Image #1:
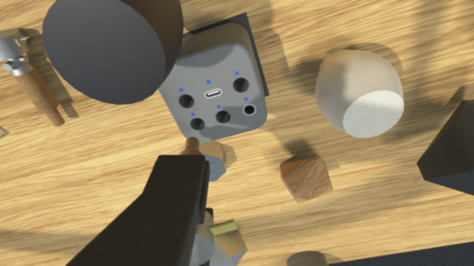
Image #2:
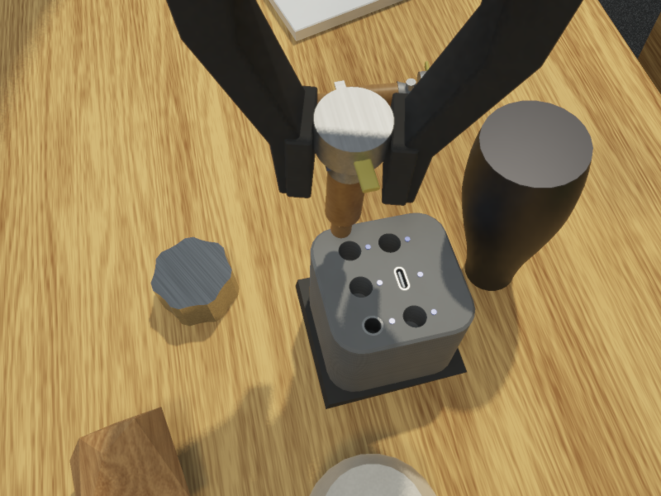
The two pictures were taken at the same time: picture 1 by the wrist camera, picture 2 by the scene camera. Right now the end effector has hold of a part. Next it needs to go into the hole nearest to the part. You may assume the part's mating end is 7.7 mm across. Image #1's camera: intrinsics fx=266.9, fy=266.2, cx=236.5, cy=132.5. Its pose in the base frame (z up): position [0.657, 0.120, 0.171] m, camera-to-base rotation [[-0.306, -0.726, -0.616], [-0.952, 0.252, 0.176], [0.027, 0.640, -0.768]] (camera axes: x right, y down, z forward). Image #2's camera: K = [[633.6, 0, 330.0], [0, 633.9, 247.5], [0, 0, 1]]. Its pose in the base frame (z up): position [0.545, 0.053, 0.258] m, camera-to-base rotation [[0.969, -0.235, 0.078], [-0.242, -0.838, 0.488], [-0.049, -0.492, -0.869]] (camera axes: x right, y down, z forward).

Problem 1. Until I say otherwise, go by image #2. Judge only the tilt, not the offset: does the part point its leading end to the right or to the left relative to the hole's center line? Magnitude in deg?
left, 1°

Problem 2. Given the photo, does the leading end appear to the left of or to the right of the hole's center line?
left

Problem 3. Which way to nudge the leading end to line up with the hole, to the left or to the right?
right

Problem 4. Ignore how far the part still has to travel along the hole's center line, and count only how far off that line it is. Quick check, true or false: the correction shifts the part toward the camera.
True

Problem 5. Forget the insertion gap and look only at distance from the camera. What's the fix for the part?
Move it toward the camera.

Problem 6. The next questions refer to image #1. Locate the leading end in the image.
[192, 142]

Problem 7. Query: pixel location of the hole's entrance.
[197, 124]

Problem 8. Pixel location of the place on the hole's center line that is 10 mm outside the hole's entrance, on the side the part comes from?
[195, 133]

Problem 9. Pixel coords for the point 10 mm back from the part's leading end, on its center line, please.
[191, 153]

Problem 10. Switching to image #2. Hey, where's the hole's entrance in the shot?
[349, 250]

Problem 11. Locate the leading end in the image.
[340, 229]

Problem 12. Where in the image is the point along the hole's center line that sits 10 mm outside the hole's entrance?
[351, 237]

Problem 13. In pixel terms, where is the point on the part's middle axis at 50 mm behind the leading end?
[350, 152]

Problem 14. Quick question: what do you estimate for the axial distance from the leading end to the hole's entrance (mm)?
12.0 mm

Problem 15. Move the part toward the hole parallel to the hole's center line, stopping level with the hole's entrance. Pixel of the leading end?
[339, 246]

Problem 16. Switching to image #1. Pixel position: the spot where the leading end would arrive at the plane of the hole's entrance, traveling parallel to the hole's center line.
[195, 130]
